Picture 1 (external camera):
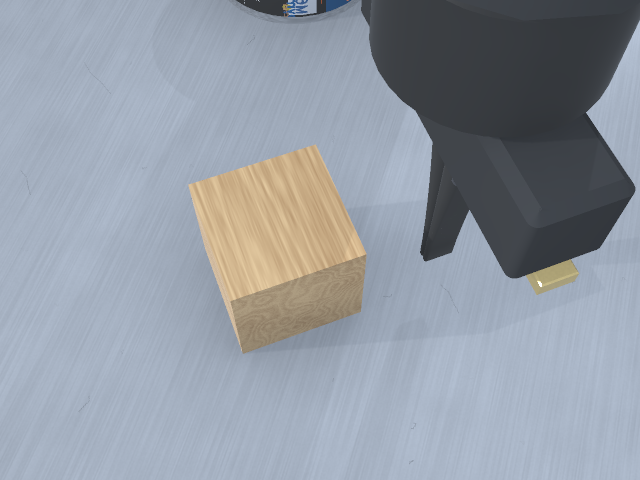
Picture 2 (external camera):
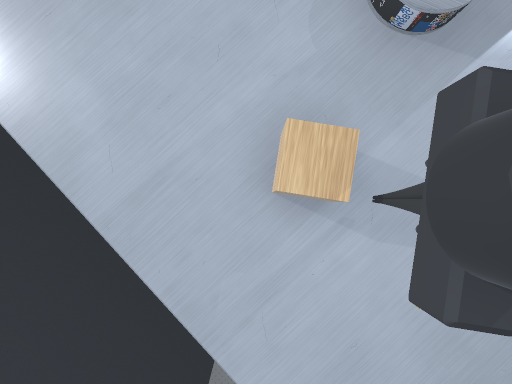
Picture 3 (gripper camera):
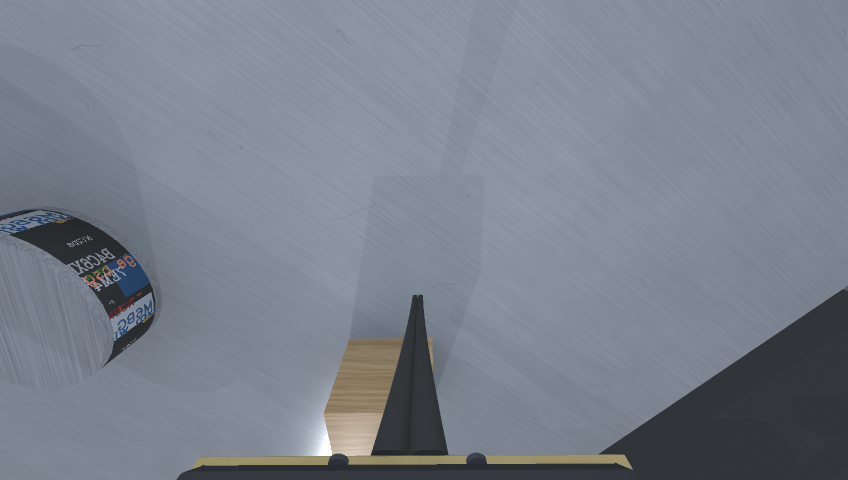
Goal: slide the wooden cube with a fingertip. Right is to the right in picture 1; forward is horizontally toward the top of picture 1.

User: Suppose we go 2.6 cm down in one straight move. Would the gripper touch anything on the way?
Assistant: Yes.
